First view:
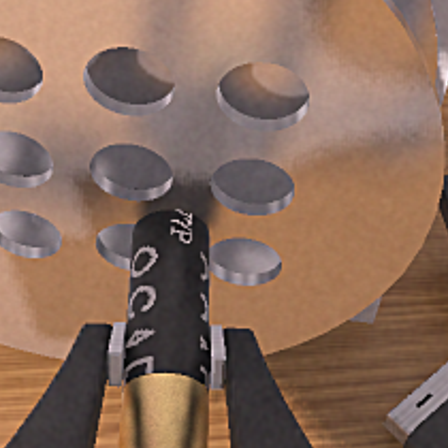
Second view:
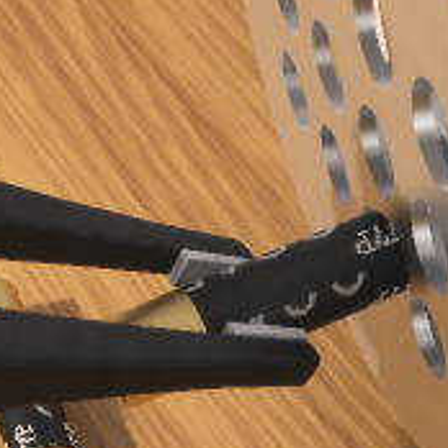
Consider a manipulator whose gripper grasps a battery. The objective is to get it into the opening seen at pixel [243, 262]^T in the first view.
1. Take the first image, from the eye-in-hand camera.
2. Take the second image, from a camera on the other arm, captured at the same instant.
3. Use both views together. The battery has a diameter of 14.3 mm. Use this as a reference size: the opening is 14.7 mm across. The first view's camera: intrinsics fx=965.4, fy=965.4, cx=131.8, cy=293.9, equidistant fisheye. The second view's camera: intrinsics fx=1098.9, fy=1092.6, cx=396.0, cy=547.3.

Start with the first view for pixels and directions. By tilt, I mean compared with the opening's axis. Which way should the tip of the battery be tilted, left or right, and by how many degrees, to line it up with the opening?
Right, 7 degrees
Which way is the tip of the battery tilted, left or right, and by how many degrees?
Left, 7 degrees
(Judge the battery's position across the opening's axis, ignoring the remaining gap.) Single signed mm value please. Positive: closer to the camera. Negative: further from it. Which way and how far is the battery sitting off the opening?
6
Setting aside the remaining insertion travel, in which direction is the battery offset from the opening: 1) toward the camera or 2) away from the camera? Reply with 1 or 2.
1
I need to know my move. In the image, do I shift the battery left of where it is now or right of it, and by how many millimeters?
Right of it, 14 mm
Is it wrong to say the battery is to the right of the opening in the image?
Yes
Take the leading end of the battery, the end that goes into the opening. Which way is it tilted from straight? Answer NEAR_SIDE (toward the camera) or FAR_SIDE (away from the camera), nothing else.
FAR_SIDE
